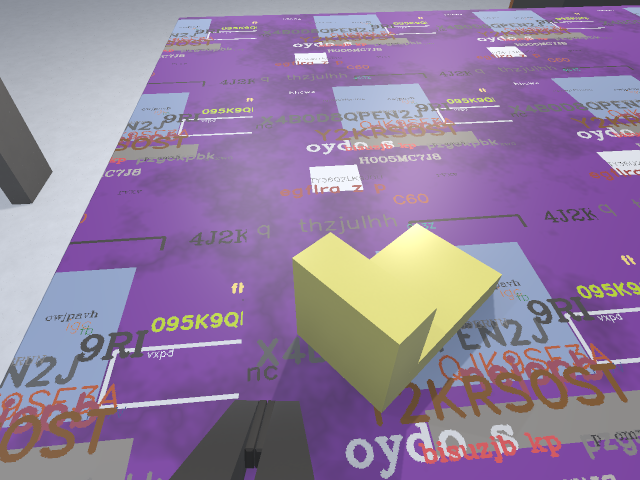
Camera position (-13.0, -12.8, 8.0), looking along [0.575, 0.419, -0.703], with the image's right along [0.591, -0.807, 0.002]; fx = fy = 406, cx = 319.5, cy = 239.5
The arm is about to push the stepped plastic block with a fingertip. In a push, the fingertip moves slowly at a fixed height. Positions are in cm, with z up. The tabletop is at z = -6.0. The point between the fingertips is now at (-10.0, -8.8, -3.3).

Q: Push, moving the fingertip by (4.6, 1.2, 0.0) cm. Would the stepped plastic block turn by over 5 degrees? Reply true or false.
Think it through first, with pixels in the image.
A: The push goes from (267, 407) to (329, 284).
In the image, it goes mostly up.
The center of mass is at (386, 306). Projected to the push's height, it's at (391, 285).
The push's line passes left of the center of mass.
Pushing up, left of the center of mass, turns it clockwise.
Answer: true

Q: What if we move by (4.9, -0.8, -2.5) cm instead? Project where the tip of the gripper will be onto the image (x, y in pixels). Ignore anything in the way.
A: (374, 343)

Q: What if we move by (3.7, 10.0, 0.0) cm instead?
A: (150, 203)

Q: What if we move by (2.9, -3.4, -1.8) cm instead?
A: (414, 422)

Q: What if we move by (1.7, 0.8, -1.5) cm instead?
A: (286, 372)

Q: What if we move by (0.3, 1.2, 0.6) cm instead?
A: (239, 366)

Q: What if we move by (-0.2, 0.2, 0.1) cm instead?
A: (257, 408)
